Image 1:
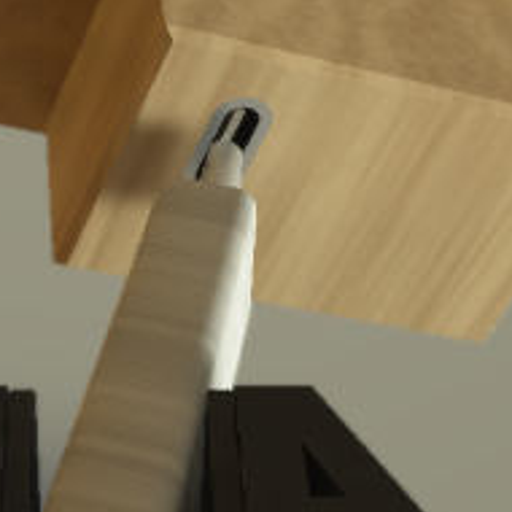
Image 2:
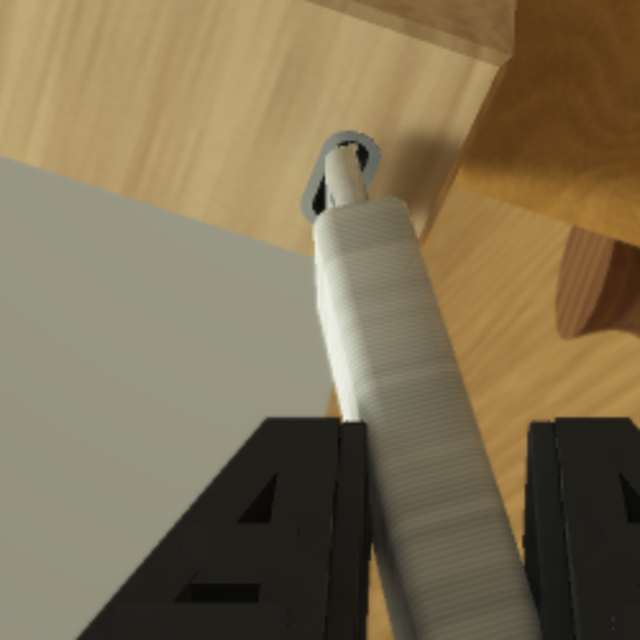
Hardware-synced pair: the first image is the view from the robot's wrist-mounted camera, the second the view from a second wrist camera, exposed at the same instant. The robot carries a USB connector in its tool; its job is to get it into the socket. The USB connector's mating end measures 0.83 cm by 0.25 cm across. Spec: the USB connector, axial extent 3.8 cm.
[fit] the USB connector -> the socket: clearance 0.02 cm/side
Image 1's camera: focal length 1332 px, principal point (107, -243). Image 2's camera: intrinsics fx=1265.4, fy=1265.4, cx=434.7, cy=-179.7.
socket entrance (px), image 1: (226, 148)
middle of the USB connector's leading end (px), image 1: (224, 183)
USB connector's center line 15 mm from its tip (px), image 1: (182, 328)
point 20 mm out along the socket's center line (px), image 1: (276, 378)
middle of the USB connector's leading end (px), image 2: (340, 181)
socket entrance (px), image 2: (340, 180)
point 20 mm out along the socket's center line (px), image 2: (296, 387)
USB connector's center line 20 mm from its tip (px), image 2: (403, 411)
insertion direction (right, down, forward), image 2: [0.08, -0.43, 0.90]
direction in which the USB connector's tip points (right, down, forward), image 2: [-0.27, -0.52, 0.81]
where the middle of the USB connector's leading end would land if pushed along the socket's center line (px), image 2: (344, 164)
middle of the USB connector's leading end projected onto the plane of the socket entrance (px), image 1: (220, 164)
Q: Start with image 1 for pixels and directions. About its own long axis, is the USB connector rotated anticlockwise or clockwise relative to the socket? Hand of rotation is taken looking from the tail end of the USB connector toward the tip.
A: anticlockwise
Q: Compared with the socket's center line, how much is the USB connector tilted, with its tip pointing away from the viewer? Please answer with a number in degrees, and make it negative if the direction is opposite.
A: +11
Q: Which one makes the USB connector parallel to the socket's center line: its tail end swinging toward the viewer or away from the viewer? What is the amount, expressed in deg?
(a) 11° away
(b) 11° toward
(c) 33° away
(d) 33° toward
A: a
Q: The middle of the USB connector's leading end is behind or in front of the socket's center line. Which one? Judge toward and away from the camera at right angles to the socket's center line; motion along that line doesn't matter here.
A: behind
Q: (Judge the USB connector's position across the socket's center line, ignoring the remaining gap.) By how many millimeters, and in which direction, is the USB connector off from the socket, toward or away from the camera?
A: 1.6 mm away from the camera
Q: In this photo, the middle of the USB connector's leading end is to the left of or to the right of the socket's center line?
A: left
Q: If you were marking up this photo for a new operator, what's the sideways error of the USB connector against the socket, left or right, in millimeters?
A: Left, 0.7 mm
